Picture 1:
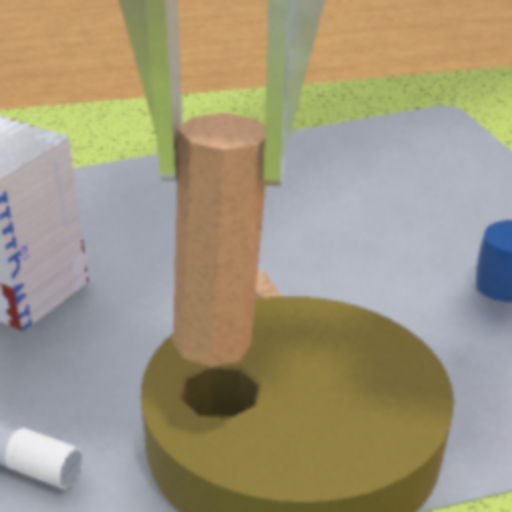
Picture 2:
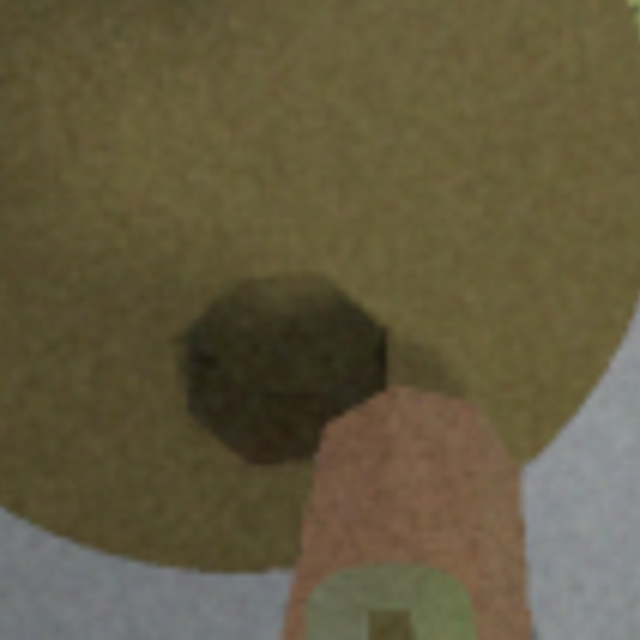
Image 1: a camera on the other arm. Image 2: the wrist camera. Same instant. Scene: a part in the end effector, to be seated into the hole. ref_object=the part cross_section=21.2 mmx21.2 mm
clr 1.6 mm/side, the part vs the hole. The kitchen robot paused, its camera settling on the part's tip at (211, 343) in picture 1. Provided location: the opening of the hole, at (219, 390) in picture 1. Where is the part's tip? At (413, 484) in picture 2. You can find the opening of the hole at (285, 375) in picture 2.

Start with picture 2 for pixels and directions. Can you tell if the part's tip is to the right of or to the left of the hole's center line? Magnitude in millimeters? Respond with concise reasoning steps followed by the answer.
Tip at (413, 484), hole at (285, 375)
Gap along the axis ≈ 30.7 mm
Pushed straight in, it lands at (403, 371)
Its miss has a component of 118.1 px to the right
Scale that way ≈ 8.29 px/mm
Offset = 118.1 / 8.29 = 14.2 mm
Final answer: 14.2 mm right
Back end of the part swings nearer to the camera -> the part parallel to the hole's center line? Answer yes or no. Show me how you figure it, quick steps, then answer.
Tip at (413, 484)
10 mm back along its center line: (411, 523)
If it were straight, that would be at (417, 529)
The difference has a component of 5.0 px nearer to the camera
At about 8.81 px/mm, that's 5.0 / 8.81 = 0.6 mm
Its back end leans asin(0.6 / 10) = 3° that way, so its tip points further from the camera
Final answer: no
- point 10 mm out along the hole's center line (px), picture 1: (219, 366)
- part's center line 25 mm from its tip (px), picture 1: (216, 269)
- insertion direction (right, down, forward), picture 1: [0.06, 0.73, 0.68]
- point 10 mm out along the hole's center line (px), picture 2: (283, 409)
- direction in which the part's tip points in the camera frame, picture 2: [0.03, -0.30, 0.95]
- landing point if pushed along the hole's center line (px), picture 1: (213, 419)
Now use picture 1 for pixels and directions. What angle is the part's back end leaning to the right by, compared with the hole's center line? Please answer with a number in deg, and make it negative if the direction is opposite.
+4
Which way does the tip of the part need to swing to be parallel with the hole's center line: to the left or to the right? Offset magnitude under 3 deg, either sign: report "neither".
right
